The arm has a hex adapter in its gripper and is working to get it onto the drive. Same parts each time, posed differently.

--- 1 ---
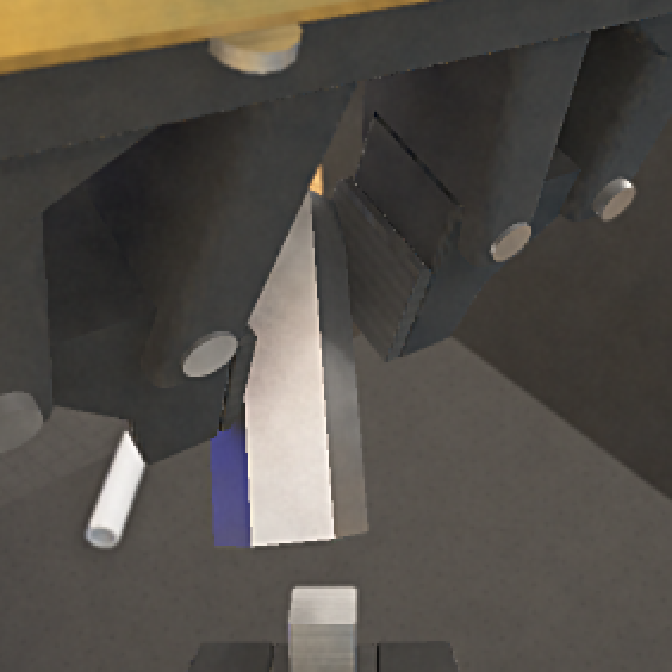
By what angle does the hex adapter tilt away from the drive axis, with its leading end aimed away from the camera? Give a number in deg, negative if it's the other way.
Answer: -25

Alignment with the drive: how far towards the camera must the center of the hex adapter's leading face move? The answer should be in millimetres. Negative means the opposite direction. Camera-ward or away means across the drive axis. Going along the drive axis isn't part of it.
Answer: 0.7

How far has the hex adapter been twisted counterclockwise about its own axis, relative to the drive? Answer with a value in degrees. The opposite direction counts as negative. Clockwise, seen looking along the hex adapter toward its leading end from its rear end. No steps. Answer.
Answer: 6

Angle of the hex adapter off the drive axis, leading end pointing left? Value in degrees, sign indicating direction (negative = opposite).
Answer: -3

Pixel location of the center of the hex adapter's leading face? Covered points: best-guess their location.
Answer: x=292, y=541

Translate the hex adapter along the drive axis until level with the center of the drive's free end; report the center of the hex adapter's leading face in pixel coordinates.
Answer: x=292, y=602

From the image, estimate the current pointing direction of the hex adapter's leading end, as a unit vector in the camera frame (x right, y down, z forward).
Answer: [0.08, 0.96, -0.26]

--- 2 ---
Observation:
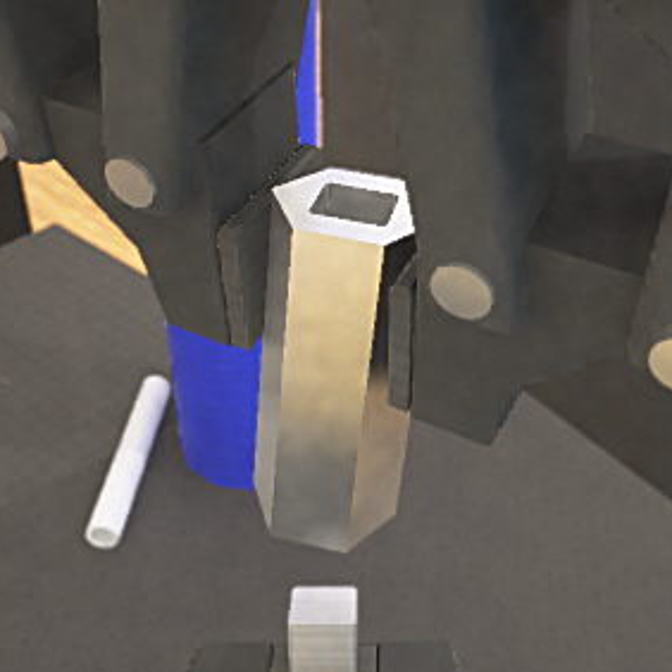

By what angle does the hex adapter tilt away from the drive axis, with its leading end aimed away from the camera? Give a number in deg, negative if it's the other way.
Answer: 18

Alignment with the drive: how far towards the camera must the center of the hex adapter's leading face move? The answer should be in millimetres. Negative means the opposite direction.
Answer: 5.6

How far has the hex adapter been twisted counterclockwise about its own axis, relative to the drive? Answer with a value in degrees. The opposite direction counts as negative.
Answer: -11

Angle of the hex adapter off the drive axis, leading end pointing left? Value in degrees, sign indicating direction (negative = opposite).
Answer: 5

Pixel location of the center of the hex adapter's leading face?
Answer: x=323, y=500

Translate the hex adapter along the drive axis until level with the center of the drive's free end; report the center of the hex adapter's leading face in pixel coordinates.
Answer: x=324, y=574

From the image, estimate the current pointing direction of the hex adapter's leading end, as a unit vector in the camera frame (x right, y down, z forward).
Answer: [-0.10, 0.89, 0.45]

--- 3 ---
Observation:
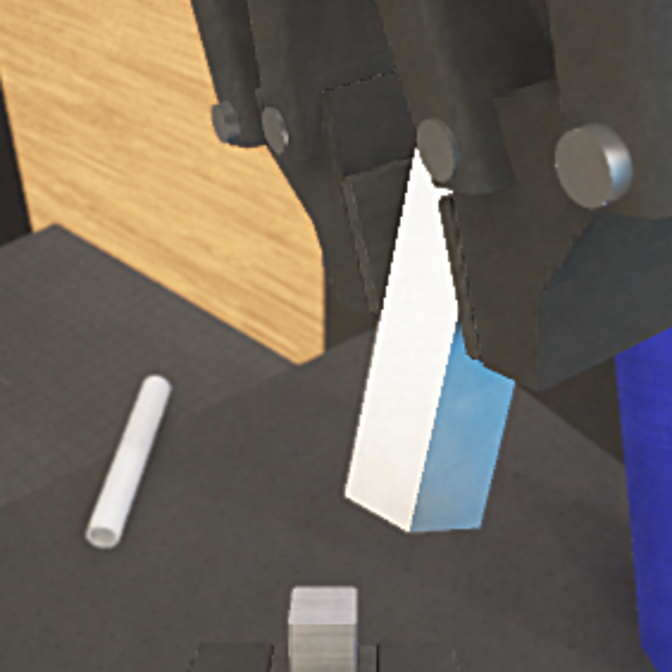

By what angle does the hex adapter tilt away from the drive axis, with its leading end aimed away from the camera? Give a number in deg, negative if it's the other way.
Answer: 3

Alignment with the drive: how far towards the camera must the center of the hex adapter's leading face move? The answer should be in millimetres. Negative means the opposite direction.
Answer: 1.9

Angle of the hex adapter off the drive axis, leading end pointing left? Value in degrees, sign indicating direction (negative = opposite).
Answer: 11

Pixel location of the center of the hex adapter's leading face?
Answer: x=414, y=495

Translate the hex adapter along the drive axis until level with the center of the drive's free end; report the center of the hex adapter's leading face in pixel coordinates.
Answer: x=413, y=594

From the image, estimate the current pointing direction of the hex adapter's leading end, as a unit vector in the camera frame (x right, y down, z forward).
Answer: [-0.19, 0.96, 0.21]
